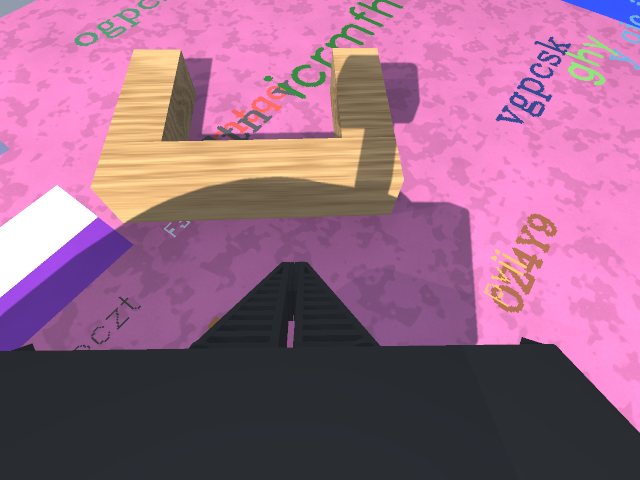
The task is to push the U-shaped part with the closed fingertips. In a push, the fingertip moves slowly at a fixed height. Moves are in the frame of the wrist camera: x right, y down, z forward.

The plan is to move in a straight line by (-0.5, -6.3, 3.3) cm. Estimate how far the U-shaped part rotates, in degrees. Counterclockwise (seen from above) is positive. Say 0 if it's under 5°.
16

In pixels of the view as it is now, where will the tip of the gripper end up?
(290, 136)

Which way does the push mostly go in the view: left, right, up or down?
up

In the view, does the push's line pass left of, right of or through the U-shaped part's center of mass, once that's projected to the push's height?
Right of it
